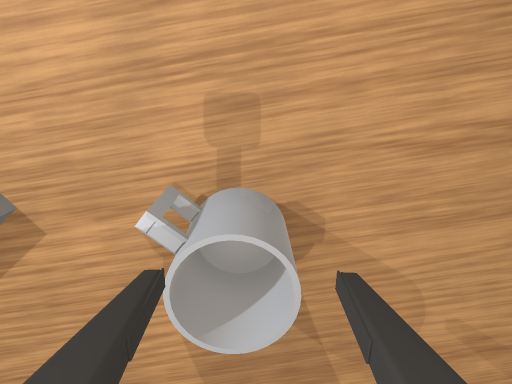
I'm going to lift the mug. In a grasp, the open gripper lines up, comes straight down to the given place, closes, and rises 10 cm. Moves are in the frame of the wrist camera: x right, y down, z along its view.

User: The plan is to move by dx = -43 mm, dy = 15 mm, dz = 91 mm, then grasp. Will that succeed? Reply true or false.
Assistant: true

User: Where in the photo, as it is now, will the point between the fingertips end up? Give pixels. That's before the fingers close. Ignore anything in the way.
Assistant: (184, 264)

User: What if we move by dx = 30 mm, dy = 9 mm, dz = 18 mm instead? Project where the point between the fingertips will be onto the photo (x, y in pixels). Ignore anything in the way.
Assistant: (324, 288)

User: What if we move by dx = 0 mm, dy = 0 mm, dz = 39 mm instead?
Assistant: (252, 257)
